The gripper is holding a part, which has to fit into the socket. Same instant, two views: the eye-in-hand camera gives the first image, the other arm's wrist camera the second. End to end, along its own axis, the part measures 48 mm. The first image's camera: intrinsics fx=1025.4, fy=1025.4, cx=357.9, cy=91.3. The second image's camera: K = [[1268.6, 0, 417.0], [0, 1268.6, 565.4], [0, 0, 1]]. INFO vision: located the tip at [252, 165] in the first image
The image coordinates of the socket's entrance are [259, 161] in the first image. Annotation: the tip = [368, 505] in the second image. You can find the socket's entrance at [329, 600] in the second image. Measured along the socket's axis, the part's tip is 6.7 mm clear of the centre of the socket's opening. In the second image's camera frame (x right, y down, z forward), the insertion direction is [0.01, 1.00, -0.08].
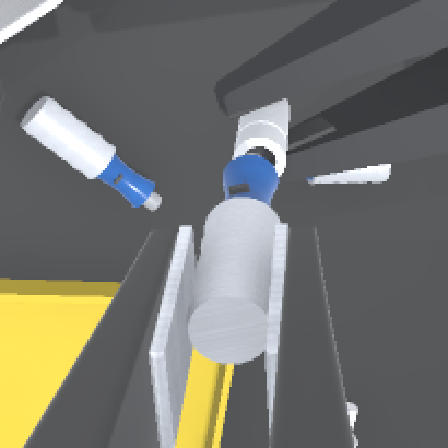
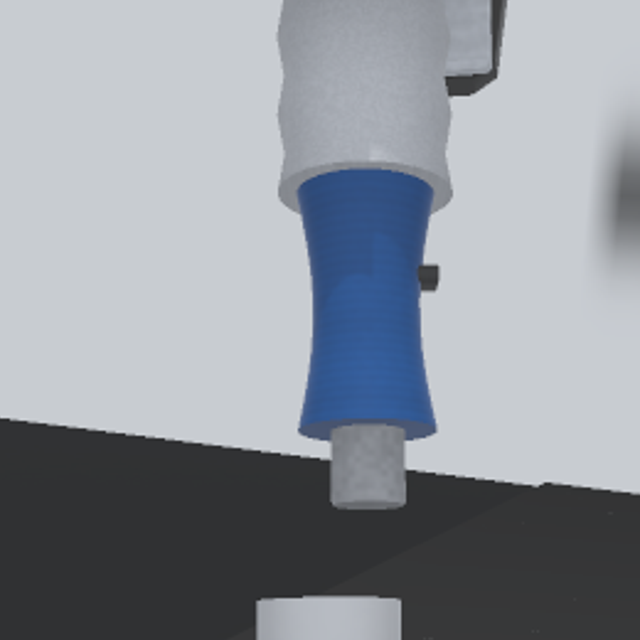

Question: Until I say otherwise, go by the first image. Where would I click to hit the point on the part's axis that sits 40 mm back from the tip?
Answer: [234, 295]
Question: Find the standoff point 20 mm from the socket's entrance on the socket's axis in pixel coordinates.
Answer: [252, 216]
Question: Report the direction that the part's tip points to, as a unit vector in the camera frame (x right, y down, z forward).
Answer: [-0.03, -0.41, 0.91]
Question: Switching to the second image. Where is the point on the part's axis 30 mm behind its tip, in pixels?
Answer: [364, 93]
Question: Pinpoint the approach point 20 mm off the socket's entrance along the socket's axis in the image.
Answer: [326, 319]
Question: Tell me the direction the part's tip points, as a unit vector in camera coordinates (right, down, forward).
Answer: [0.01, 1.00, -0.08]
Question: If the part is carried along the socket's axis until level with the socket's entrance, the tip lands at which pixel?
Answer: [369, 600]
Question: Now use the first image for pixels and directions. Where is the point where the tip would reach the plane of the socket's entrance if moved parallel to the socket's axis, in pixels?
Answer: [254, 148]
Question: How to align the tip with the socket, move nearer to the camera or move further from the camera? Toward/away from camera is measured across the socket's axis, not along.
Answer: further
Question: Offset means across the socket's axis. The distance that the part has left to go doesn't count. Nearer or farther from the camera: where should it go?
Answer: farther
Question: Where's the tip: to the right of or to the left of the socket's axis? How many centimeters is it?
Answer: left, 0.12 cm
